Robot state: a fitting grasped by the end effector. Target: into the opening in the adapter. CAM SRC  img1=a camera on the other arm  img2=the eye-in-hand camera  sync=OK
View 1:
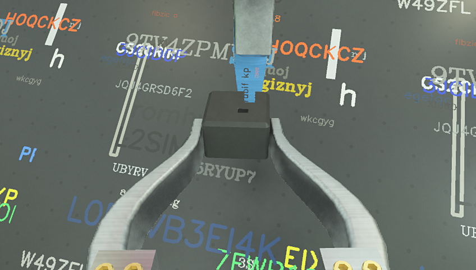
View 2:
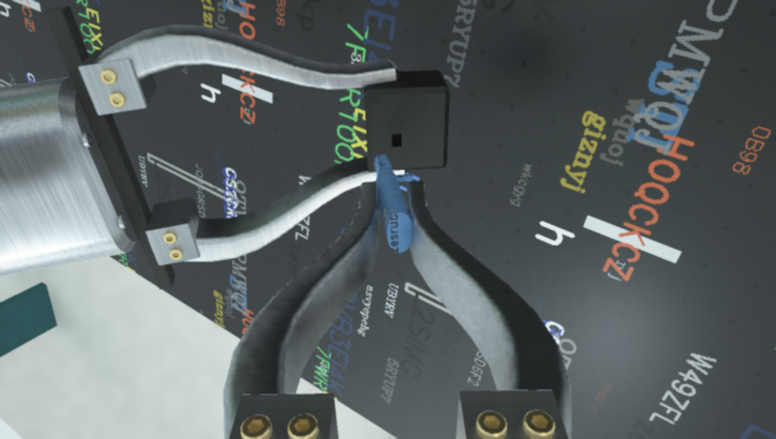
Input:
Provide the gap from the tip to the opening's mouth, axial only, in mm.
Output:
10.9
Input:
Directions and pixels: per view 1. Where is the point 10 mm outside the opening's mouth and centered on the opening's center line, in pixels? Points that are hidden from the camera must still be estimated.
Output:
(242, 93)
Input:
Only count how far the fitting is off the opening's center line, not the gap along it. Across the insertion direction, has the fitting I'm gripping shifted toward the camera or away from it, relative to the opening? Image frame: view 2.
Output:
It has shifted away from the camera.
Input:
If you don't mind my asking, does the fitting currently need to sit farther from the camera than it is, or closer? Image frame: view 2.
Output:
closer
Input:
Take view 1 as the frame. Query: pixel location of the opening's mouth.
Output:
(242, 110)
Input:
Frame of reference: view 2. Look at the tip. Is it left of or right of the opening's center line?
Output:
left
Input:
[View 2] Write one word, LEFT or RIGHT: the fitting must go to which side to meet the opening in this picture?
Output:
RIGHT
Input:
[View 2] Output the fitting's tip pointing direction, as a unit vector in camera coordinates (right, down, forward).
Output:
[-0.14, -0.52, 0.84]
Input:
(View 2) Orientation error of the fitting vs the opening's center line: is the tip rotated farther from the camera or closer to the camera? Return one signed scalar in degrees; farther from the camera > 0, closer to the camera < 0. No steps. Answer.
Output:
-1
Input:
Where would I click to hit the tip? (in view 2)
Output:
(379, 162)
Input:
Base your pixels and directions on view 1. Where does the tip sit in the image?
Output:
(249, 100)
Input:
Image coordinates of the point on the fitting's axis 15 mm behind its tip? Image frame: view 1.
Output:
(250, 71)
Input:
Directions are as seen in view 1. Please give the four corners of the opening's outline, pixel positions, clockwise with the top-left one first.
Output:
(237, 108), (248, 108), (247, 112), (237, 112)
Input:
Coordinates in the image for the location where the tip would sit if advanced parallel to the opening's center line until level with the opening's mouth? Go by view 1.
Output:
(249, 119)
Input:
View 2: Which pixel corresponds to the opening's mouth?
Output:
(396, 140)
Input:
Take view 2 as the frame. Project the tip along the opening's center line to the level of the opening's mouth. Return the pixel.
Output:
(378, 150)
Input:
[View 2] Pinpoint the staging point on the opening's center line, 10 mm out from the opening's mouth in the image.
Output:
(398, 151)
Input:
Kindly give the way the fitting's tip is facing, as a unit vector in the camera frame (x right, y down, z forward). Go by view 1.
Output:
[0.01, 0.83, 0.56]
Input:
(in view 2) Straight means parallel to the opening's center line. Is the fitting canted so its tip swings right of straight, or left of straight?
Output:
Left
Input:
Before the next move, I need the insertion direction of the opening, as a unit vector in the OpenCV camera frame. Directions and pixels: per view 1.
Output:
[0.02, 0.78, 0.63]
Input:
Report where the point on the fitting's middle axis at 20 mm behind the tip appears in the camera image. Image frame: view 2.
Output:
(386, 187)
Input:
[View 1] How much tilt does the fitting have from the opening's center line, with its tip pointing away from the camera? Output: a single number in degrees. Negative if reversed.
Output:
-5
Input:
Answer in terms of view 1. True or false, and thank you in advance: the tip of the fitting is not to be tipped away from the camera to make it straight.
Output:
False
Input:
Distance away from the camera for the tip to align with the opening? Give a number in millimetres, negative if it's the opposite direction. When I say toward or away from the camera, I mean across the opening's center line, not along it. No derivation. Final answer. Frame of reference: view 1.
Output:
7.6
